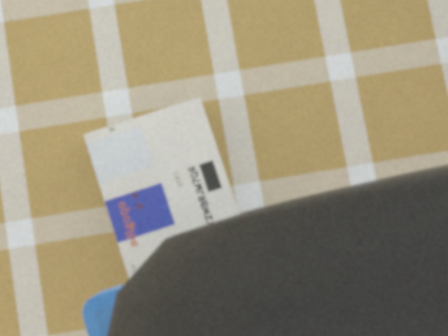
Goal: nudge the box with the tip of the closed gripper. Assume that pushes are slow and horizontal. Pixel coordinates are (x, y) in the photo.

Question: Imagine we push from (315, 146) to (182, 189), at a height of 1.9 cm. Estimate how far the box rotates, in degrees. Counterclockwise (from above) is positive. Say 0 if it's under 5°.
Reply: 0
